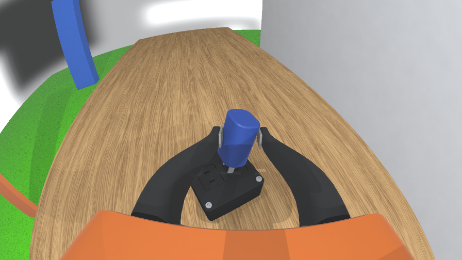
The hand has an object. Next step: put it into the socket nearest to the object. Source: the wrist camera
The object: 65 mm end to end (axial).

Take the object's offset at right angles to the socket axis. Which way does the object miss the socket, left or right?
left

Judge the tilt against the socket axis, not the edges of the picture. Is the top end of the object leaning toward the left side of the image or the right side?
Right side

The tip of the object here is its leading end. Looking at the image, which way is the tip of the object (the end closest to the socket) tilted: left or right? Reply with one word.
left

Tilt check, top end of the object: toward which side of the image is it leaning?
Right

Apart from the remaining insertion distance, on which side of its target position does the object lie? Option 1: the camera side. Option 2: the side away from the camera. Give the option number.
1

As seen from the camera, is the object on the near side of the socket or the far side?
near

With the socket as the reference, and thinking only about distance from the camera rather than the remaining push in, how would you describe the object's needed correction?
Further from the camera

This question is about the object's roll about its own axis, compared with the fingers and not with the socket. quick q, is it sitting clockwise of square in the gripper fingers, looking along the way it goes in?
no

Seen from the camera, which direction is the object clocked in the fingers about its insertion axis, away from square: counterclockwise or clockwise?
counterclockwise

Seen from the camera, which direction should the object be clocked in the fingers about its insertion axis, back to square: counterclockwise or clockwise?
clockwise

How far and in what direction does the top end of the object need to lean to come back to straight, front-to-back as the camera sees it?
10° toward the camera
